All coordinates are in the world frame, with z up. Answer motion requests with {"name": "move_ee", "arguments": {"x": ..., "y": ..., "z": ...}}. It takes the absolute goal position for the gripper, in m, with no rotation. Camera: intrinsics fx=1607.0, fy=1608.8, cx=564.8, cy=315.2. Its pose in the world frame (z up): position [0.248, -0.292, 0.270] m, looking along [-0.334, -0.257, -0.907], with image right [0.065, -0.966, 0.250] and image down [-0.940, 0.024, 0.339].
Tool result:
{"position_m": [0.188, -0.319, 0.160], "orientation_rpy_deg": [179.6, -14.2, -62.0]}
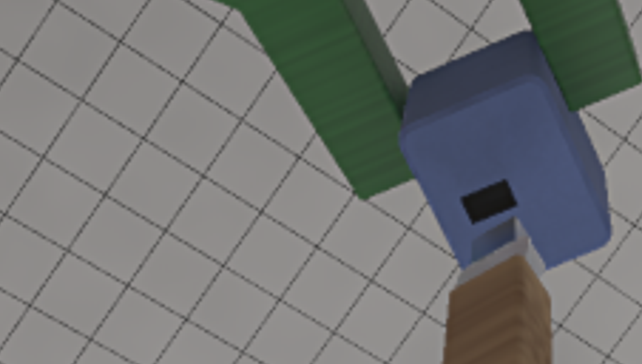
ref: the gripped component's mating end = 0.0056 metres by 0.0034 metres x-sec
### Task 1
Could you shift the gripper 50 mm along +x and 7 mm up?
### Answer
{"name": "move_ee", "arguments": {"x": 0.238, "y": -0.319, "z": 0.167}}
